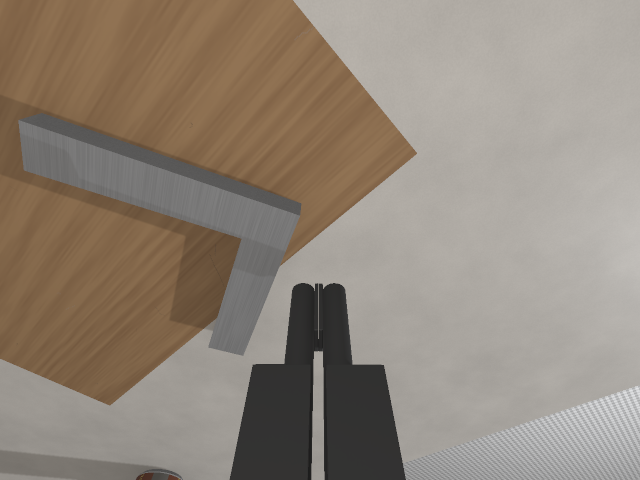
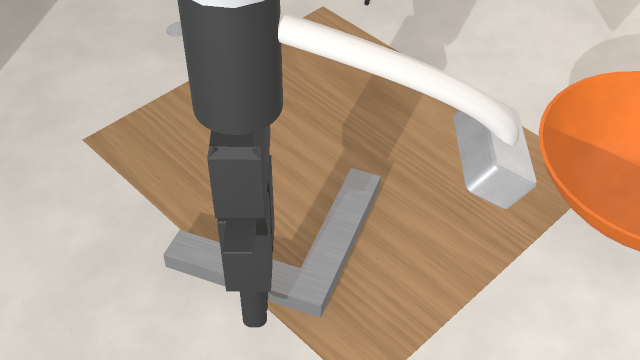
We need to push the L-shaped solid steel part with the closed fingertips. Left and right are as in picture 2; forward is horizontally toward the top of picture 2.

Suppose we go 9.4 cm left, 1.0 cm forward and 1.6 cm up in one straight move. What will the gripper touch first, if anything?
Nothing
